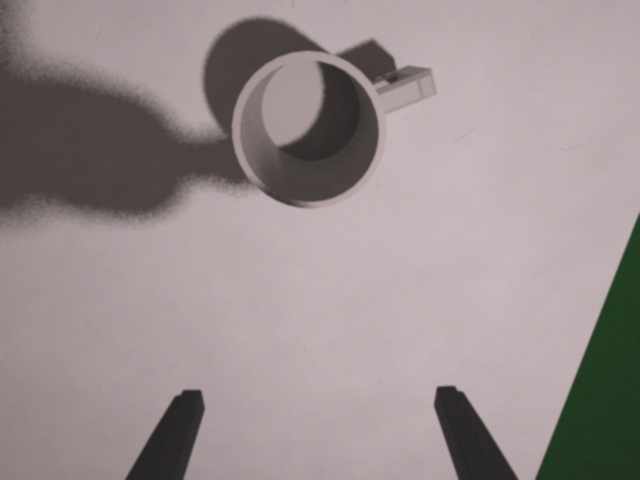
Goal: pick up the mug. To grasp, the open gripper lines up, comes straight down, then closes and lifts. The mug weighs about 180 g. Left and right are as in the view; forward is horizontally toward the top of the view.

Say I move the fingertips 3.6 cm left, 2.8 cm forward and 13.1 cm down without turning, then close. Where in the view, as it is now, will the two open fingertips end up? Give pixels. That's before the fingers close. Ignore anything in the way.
(193, 184) and (316, 182)

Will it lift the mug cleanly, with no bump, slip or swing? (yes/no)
no
